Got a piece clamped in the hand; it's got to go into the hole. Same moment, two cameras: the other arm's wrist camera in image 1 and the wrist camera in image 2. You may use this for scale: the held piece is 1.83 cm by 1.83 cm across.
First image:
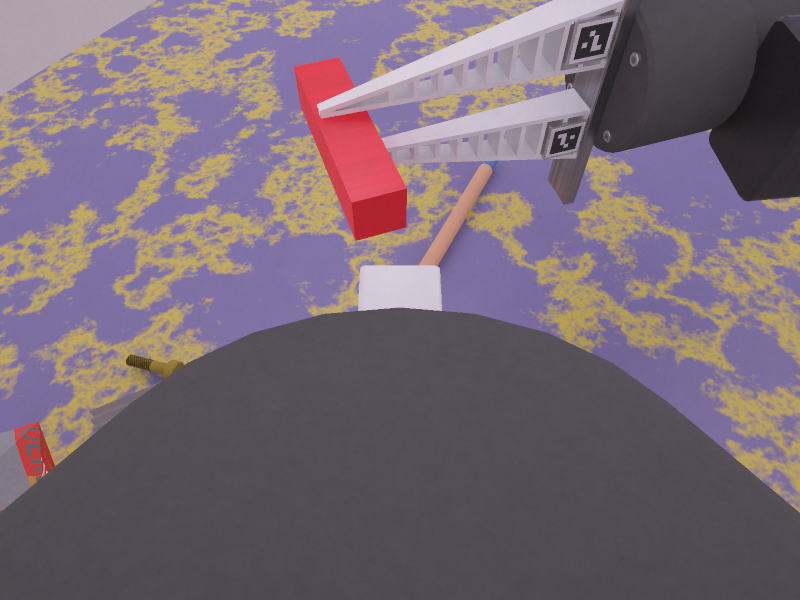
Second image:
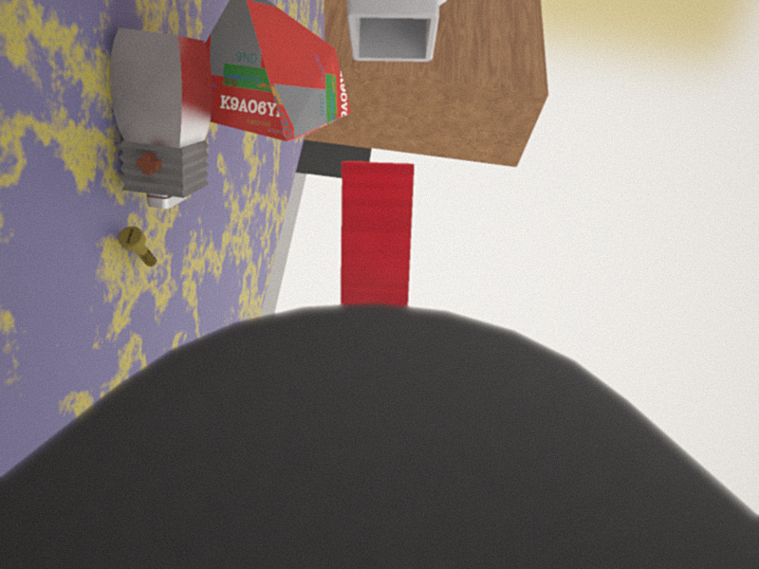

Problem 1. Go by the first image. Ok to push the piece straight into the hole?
Not yet. Swing the piece's back end 19.7° right, pivoting on its tip. Shift the piece 6.4 mm right and 2.9 mm closer to the camera. Then guide it straight in.
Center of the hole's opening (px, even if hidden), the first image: (399,287)
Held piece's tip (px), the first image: (380,215)
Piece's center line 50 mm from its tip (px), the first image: (338,123)
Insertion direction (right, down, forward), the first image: [0.00, 0.83, -0.56]
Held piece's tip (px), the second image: (379,162)
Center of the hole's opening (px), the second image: (392,39)
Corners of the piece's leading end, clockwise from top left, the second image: (341,162), (347,161), (412,162), (414,164)
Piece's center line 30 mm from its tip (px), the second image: (376,272)
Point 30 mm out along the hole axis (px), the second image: (389,151)
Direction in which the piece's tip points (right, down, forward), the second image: [0.03, -0.97, -0.24]
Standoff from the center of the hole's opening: 30.9 mm
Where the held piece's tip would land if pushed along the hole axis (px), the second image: (382,52)
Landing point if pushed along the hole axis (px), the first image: (378,293)
